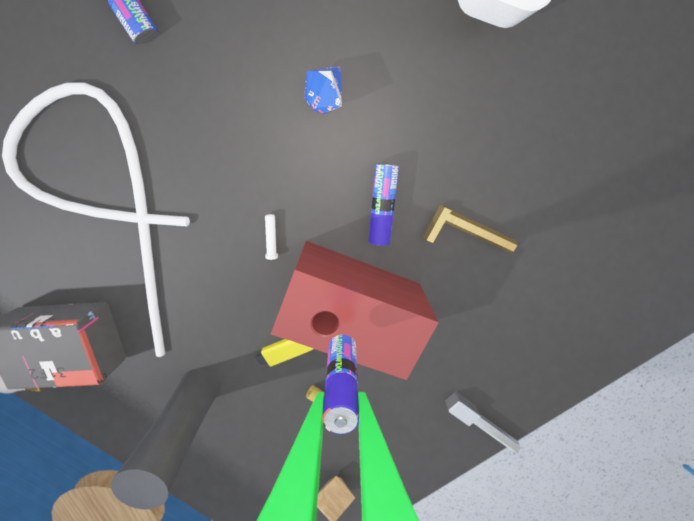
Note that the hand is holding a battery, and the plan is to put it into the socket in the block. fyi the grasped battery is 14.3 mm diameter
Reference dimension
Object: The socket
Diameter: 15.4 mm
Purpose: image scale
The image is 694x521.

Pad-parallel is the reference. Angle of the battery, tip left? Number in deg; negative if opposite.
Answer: 0

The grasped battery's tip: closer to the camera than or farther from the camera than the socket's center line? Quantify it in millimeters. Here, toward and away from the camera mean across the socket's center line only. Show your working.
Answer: Tip at (342, 346), socket at (325, 324)
Gap along the axis ≈ 17.1 mm
Pushed straight in, it lands at (342, 328)
Its miss has a component of 3.6 px farther from the camera
Scale that way ≈ 1.54 px/mm
Offset = 3.6 / 1.54 = 2.3 mm
Answer: Farther, 2.3 mm

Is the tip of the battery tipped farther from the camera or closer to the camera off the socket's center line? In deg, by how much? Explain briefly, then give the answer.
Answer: Tip at (342, 346)
50 mm back along its center line: (340, 420)
If it were straight, that would be at (340, 420)
The difference has a component of 0.0 px farther from the camera
At about 2.02 px/mm, that's 0.0 / 2.02 = 0.0 mm
Its back end leans asin(0.0 / 50) = 0° that way
Answer: 0 degrees

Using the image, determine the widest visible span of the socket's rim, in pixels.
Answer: 27 px

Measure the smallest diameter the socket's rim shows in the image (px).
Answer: 24 px

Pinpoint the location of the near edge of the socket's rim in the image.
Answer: (326, 312)

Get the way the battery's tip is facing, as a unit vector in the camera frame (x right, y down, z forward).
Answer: [0.00, -0.34, 0.94]
